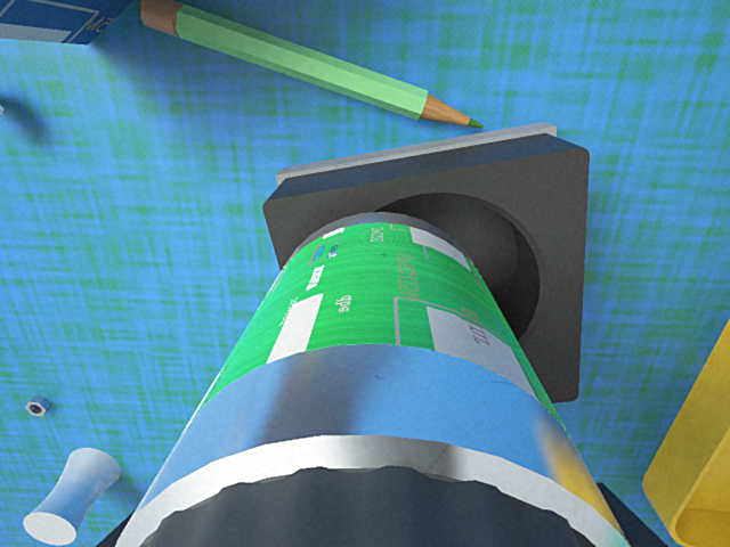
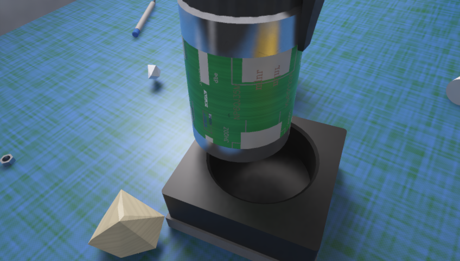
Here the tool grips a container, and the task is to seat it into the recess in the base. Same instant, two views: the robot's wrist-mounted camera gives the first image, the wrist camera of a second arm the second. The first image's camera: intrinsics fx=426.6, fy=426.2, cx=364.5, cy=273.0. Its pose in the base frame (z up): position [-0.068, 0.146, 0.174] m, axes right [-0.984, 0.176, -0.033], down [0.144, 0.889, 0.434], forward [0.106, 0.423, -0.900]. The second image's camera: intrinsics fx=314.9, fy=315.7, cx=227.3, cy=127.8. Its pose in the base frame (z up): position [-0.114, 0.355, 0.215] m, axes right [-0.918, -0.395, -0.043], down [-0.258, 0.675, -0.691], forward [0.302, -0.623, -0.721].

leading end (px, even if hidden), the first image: x=379, y=311
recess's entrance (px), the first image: x=433, y=301
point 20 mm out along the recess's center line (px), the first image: x=441, y=333
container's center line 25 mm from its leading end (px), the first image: x=378, y=354
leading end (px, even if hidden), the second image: x=240, y=128
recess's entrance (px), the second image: x=262, y=154
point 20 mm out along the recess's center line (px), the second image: x=263, y=134
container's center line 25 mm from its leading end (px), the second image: x=241, y=99
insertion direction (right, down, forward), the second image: [0.04, 0.69, 0.72]
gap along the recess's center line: 13 mm
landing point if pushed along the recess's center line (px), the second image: x=241, y=140
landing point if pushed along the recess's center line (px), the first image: x=379, y=292
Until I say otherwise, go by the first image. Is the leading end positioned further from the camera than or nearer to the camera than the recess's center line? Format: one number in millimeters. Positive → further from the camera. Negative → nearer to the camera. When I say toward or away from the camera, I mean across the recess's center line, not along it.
-6
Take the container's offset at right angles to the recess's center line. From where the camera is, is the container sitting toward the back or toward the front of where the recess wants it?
front
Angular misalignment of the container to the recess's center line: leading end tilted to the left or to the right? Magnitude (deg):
0°
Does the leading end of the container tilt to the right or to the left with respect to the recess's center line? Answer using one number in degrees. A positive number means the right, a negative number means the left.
0
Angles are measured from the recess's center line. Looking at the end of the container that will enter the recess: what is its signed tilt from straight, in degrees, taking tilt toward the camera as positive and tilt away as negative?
-4°
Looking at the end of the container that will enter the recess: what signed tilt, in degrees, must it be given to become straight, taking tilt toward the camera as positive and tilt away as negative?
4°
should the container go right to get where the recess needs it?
yes
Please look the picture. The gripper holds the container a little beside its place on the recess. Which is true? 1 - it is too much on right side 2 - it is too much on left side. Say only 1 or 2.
2
